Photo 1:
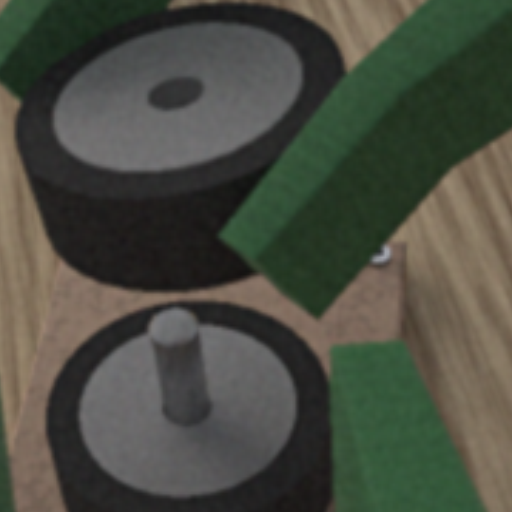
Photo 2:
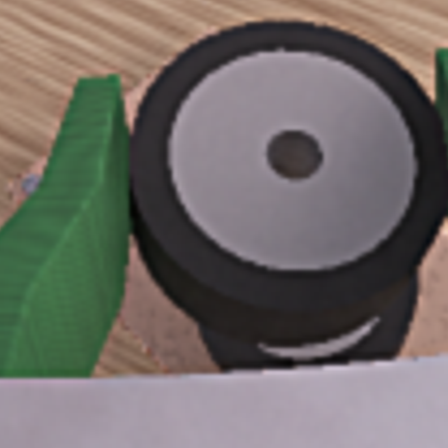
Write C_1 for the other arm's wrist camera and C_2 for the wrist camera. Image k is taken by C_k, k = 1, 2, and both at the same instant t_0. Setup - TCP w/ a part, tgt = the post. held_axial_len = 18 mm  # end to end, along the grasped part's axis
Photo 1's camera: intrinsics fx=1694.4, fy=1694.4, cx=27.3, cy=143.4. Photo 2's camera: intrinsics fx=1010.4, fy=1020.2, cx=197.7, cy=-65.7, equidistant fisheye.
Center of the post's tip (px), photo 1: (173, 325)
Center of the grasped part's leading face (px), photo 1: (201, 188)
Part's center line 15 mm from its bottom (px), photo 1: (180, 110)
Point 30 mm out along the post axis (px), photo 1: (152, 196)
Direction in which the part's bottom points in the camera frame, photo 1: [0.26, 0.80, 0.54]
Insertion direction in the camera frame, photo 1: [0.17, 0.74, 0.66]
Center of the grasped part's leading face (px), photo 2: (279, 205)
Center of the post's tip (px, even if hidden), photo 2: (302, 235)
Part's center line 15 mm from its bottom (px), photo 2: (291, 164)
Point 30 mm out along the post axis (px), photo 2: (298, 165)
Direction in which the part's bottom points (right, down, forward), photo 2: [-0.06, 0.65, 0.76]
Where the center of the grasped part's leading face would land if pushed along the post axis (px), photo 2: (285, 268)
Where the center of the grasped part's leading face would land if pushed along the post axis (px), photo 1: (218, 314)
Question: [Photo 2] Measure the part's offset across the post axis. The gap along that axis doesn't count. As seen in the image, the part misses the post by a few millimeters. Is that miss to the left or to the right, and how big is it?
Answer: To the left, 3.7 mm
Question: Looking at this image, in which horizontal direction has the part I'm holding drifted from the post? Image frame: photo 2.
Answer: To the left.
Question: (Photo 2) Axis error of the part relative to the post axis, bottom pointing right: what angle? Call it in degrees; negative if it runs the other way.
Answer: -9.3
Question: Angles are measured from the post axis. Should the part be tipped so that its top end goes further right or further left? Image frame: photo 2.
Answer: left
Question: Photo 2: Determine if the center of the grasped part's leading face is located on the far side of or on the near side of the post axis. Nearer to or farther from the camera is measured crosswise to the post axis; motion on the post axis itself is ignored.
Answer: Near side
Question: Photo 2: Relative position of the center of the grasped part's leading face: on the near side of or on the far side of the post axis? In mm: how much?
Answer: Near side, 6.8 mm
